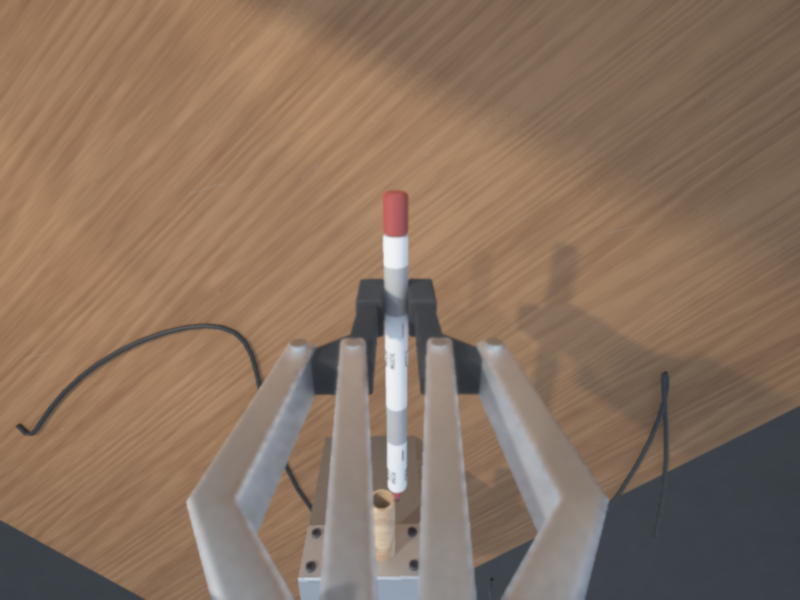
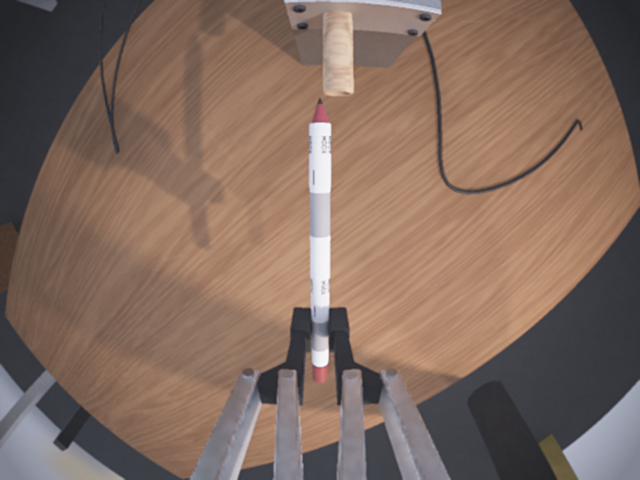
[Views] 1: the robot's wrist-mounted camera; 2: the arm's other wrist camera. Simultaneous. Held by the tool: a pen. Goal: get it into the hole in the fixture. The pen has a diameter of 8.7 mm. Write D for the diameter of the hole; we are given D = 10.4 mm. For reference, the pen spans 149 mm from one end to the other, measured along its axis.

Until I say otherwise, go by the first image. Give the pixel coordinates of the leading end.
(397, 501)

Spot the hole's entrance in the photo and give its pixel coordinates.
(381, 499)

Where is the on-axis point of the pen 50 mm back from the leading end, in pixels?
(396, 421)

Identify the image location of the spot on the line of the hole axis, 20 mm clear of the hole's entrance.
(380, 470)

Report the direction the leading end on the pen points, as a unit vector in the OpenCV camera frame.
[0.01, 0.90, 0.43]

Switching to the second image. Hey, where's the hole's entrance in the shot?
(338, 93)

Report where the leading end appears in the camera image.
(319, 98)

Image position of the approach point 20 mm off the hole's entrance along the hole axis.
(338, 138)

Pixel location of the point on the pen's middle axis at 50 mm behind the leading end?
(319, 214)

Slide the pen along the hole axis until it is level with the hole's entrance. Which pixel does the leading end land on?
(319, 91)

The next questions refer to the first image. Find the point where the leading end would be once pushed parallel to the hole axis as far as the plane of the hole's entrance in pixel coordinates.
(397, 505)

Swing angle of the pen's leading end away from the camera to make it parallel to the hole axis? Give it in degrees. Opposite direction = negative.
0

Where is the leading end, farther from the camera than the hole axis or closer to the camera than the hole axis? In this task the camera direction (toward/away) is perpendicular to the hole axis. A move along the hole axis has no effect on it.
closer

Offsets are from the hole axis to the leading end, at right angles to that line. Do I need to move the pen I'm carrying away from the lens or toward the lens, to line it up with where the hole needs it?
I need to move it away from the lens.

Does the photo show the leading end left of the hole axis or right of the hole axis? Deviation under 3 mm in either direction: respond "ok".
right

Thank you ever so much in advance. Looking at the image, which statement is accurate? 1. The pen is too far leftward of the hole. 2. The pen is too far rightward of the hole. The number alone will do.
2

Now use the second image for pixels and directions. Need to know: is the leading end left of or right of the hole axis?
left

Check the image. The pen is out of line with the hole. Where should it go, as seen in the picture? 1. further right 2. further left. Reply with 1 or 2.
1
